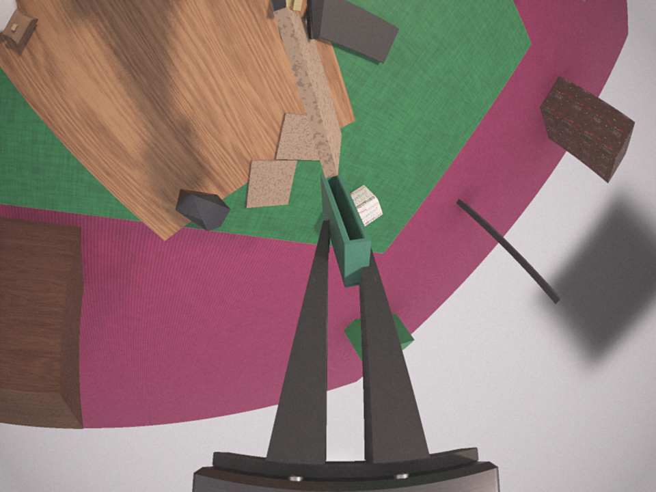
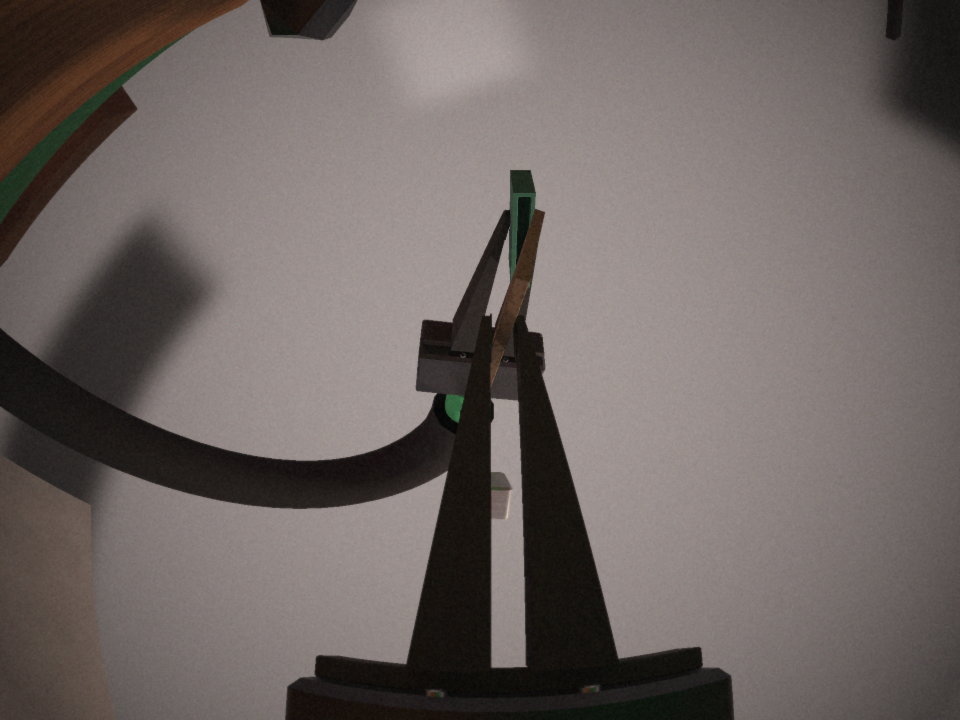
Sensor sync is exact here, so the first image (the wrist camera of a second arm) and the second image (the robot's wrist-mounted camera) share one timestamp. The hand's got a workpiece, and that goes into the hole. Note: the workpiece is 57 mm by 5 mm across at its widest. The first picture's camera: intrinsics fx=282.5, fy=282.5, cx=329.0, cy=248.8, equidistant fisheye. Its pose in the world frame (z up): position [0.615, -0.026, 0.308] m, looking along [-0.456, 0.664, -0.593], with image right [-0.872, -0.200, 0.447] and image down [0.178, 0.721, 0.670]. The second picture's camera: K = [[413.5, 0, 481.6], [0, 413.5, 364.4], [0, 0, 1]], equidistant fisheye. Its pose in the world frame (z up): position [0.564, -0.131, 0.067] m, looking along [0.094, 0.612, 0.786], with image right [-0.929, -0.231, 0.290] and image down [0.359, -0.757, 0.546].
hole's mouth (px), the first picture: (341, 200)
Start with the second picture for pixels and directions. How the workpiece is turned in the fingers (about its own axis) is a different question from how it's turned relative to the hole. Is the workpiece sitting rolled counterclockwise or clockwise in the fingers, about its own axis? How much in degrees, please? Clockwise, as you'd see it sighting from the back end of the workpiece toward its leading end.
clockwise, 15 degrees
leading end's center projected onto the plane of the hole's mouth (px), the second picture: (520, 234)
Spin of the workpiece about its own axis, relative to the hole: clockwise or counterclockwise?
clockwise
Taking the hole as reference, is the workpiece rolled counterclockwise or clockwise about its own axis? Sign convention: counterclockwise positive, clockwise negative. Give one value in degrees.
-14
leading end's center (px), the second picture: (523, 260)
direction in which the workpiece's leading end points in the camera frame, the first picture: [0.26, 0.76, 0.60]
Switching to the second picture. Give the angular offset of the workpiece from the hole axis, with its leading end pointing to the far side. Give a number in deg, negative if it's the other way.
10
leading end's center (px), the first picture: (335, 152)
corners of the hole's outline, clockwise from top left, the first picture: (325, 174), (335, 173), (363, 237), (349, 239)
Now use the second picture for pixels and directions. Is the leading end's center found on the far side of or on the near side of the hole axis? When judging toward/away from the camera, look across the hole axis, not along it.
near side
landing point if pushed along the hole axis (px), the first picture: (336, 194)
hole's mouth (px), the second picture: (522, 243)
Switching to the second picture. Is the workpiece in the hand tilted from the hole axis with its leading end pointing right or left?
right
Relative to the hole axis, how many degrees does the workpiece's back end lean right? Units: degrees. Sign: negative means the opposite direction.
-10
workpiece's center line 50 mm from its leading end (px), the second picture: (507, 317)
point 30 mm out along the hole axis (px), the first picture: (340, 146)
